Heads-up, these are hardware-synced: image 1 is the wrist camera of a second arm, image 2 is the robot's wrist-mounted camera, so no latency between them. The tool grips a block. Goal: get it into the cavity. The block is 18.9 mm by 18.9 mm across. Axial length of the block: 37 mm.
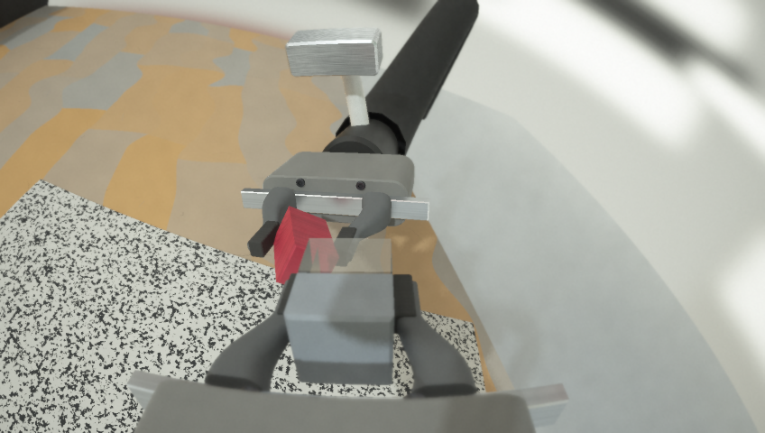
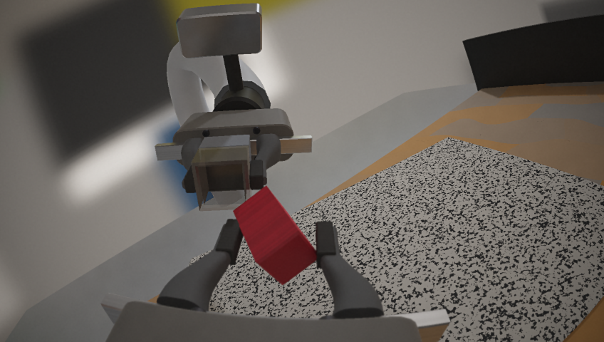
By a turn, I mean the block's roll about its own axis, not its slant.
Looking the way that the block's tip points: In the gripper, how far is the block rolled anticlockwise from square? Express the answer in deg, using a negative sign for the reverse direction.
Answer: +30
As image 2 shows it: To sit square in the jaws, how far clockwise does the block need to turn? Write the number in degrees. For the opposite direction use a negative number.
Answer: +30
